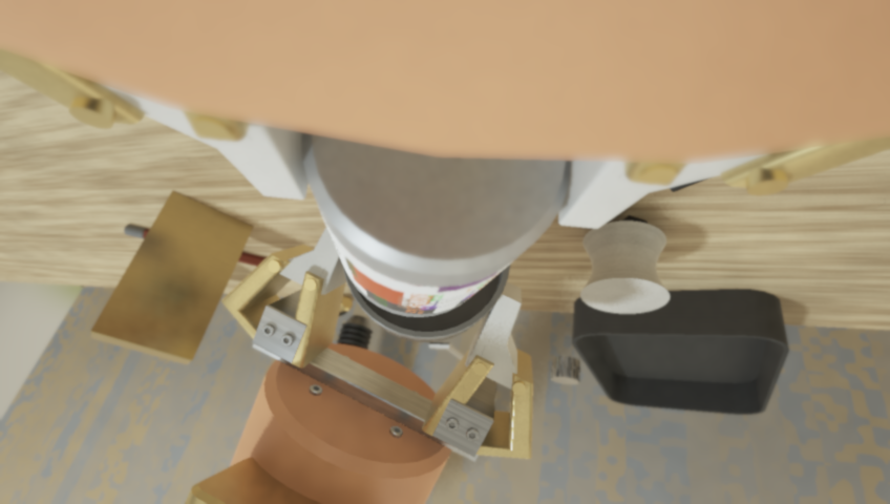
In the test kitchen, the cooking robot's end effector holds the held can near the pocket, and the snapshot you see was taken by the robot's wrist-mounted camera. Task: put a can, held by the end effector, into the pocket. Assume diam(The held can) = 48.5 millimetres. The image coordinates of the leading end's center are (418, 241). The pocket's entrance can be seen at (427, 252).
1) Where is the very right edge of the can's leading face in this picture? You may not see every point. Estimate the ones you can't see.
(486, 243)
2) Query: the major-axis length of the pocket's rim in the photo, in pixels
156 px
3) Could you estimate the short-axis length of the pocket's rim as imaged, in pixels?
150 px
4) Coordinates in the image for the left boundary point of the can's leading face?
(347, 238)
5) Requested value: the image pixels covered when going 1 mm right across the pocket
2.9
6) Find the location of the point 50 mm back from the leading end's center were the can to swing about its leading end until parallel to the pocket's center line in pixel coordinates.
(417, 174)
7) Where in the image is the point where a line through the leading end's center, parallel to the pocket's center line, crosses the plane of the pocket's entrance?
(418, 250)
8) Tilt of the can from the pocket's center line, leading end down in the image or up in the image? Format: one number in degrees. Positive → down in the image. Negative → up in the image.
0
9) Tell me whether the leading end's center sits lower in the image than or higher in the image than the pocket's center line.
Higher
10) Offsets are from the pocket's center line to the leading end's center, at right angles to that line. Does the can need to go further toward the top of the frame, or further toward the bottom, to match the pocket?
Further toward the bottom
